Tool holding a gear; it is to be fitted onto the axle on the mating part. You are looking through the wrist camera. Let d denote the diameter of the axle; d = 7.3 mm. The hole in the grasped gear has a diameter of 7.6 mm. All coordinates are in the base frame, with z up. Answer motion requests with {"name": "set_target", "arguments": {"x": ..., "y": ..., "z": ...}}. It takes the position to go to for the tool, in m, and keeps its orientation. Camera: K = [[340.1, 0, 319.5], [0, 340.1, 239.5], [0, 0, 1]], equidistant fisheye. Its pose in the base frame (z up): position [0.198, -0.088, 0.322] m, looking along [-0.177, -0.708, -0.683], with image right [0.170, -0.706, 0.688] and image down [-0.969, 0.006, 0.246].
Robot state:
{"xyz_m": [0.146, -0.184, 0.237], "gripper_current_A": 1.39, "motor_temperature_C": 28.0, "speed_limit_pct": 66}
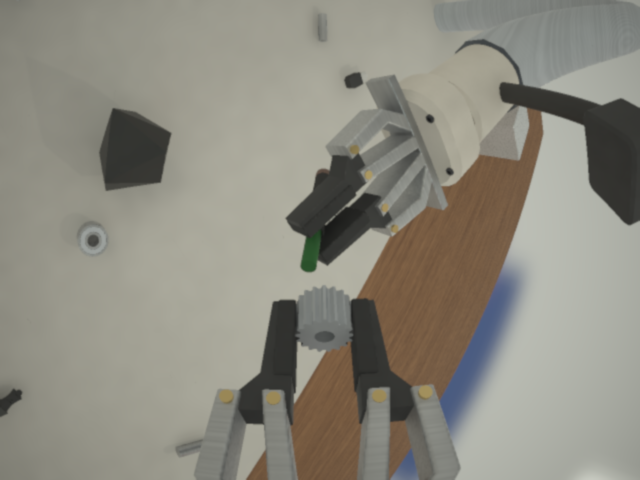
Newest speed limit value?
66%
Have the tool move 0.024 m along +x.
{"name": "set_target", "arguments": {"x": 0.170, "y": -0.184, "z": 0.237}}
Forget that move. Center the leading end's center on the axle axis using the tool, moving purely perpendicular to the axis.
{"name": "set_target", "arguments": {"x": 0.146, "y": -0.178, "z": 0.231}}
